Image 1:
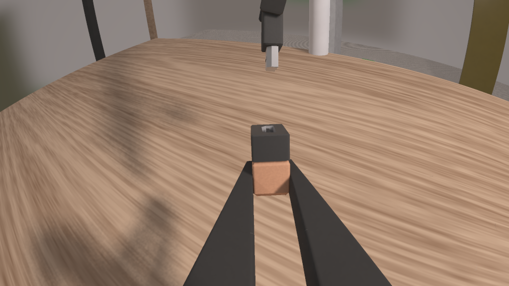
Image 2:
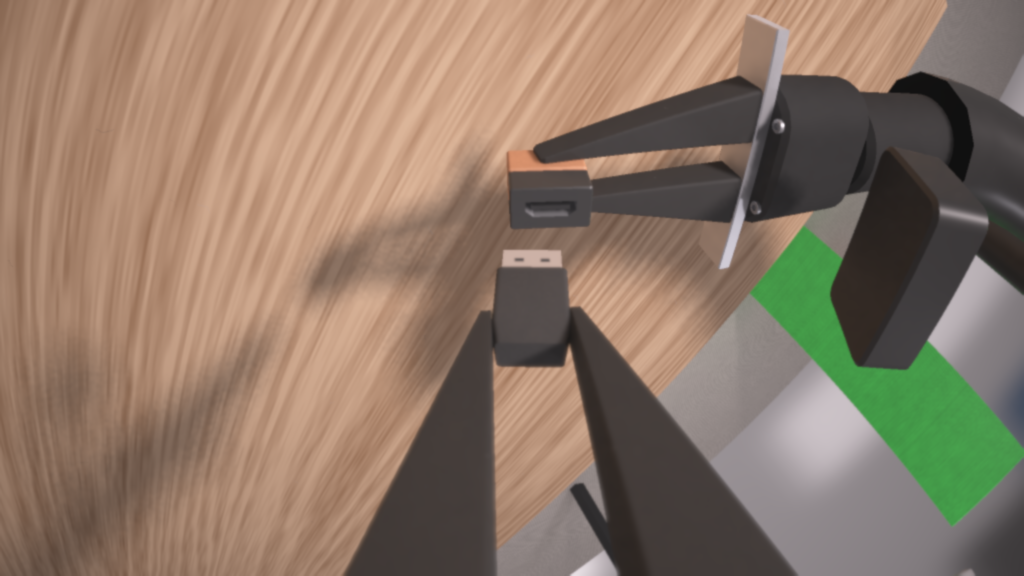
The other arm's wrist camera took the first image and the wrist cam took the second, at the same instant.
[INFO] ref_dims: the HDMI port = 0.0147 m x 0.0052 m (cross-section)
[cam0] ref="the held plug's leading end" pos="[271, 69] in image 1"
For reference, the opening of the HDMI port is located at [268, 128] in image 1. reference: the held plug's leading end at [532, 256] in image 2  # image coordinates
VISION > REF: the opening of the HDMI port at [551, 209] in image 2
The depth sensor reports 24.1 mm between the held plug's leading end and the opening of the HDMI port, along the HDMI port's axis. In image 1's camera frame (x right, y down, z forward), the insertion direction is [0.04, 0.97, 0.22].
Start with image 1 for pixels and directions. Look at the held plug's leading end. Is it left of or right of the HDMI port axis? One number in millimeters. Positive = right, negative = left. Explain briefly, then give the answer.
Tip at [271, 69], HDMI port at [268, 128]
Gap along the axis ≈ 24.1 mm
Pushed straight in, it lands at [273, 125]
Its miss has a component of 4.9 px right
Scale that way ≈ 2.39 px/mm
Offset = 4.9 / 2.39 = 2.1 mm
=> 2.1

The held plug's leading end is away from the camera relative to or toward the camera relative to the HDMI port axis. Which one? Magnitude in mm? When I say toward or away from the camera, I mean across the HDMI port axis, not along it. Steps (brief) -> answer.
Image 1: tip at [271, 69], HDMI port at [268, 128]
Image 2: tip at [532, 256], HDMI port at [551, 209]
Let g be the gap along the axis, d the offset away from image 1's camera, and s the offset to the right in image 1
s ≈ 2.0 mm
In image 1 it looks 25.1 mm out along the axis: 0.98 g + 0.18 d = 25.1
In image 2 it looks -6.7 mm across the axis (right is positive): -0.97 d + 0.25 s = -6.7
Solving: g = 24.2 mm, d = 7.4 mm
=> Away, 7.4 mm

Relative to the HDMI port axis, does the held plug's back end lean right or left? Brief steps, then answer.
Tip at [271, 69]
20 mm back along its center line: [271, 24]
If it were straight, that would be at [269, 23]
The difference has a component of 2.4 px right
At about 2.35 px/mm, that's 2.4 / 2.35 = 1.0 mm
Its back end leans asin(1.0 / 20) = 3° that way, so its tip points left
=> Right

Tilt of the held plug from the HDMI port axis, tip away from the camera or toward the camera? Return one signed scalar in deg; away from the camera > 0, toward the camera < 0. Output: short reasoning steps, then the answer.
If it were straight, the held plug would be seen about 93° from end-on
It's seen about 98° from end-on
Its back end leans 98 - 93 = 5° away from the camera, so its tip points toward the camera
=> -5
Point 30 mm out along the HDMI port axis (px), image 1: [265, 54]
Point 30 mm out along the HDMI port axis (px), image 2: [563, 279]
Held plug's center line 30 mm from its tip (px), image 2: [530, 345]
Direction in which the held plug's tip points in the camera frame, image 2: [0.05, -0.64, 0.77]
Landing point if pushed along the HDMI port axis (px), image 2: [525, 202]

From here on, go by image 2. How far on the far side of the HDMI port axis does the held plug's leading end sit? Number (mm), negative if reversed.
-3.5

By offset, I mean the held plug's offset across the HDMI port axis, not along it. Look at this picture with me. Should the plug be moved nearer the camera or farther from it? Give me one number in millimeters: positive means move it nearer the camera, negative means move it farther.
-3.5 mm
